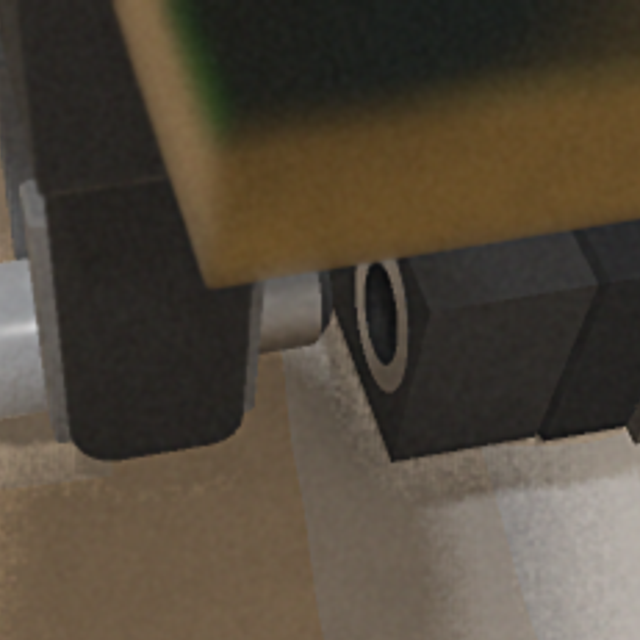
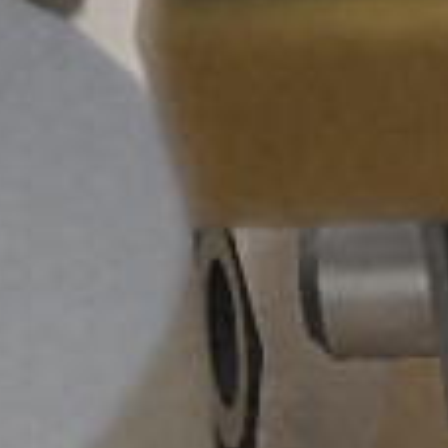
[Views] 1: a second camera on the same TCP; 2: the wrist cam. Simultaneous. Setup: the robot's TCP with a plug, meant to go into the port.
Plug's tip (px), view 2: (307, 285)
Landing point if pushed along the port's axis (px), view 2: (208, 288)
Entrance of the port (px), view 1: (380, 313)
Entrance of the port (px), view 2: (222, 334)
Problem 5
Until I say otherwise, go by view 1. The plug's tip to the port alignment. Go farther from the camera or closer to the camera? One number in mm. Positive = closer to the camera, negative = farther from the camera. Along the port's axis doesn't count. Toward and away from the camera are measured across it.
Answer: -3.4
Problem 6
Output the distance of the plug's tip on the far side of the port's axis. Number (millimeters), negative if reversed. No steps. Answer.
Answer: -3.4
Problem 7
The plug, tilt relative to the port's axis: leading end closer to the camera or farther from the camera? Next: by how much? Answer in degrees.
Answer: 0°
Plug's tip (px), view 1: (321, 289)
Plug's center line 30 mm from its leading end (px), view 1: (44, 335)
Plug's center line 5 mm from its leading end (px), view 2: (375, 282)
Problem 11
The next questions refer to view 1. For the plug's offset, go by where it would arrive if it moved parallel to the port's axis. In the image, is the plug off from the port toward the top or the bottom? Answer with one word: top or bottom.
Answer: top
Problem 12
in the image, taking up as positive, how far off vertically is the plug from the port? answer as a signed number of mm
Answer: +3.5 mm
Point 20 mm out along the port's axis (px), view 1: (204, 342)
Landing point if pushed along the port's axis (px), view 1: (387, 278)
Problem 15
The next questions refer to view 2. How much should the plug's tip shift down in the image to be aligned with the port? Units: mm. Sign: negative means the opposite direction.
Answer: +3.3
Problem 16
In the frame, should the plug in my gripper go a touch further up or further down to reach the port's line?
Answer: down
